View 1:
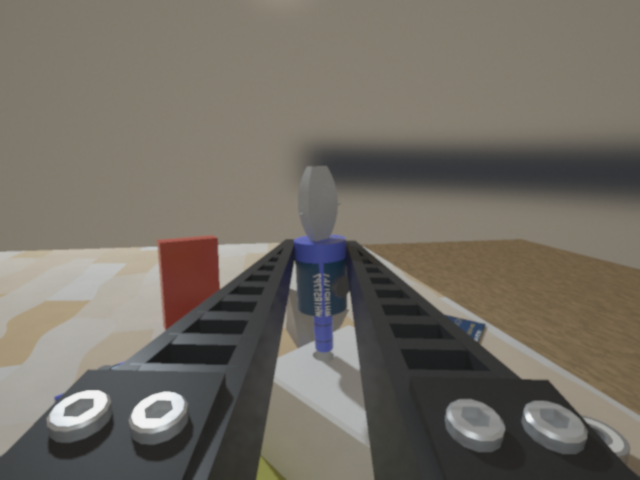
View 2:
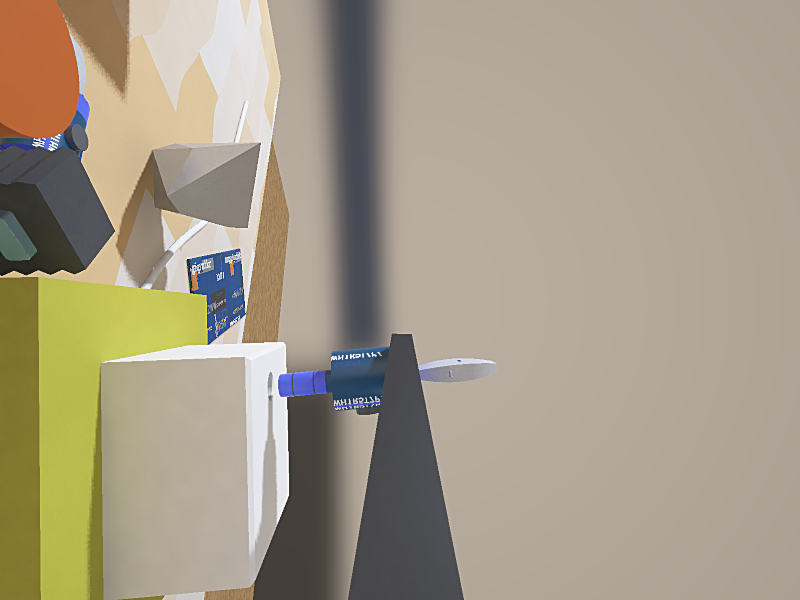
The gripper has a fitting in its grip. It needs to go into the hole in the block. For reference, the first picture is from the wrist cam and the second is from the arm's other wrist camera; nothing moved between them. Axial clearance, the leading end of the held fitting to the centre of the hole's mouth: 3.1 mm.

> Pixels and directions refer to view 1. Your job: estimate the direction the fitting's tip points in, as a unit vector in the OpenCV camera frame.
[0.04, 0.98, 0.19]

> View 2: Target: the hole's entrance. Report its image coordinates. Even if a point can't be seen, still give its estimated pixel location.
(270, 386)

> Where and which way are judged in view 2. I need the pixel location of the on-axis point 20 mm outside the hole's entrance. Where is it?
(334, 383)

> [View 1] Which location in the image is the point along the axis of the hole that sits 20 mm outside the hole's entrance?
(325, 307)

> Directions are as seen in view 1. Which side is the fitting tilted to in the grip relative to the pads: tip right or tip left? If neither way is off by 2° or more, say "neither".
right

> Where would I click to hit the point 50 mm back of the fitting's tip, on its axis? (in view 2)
(435, 371)

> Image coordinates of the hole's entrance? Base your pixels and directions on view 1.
(324, 355)

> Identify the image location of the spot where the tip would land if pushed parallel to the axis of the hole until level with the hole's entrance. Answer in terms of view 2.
(270, 386)

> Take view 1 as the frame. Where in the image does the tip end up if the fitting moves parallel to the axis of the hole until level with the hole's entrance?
(324, 355)

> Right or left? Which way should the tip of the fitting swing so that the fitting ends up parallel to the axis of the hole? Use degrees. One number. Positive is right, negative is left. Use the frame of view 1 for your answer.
-4

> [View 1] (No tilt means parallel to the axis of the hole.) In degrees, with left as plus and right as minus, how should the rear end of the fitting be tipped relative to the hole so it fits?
-4°

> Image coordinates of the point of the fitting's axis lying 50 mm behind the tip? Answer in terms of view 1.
(319, 221)

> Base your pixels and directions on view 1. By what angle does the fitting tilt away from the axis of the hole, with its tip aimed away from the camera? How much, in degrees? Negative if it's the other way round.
-1

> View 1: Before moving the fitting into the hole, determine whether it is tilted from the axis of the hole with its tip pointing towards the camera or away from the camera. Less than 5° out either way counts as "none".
none

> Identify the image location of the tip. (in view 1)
(324, 347)

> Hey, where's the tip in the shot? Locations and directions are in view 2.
(280, 385)

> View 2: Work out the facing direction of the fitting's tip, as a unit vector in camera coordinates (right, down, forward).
[-0.99, 0.08, -0.06]
